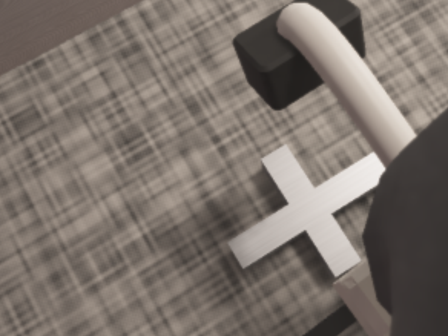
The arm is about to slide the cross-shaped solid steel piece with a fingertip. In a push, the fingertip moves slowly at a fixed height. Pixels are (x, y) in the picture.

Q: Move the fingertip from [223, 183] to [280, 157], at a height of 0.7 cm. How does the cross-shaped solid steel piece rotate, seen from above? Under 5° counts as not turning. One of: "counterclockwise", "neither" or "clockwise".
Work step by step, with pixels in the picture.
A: In the picture, it goes mostly right.
The center of mass is at [309, 211].
The push's line passes above the center of mass.
Pushing right, above the center of mass, turns it clockwise.
Answer: clockwise
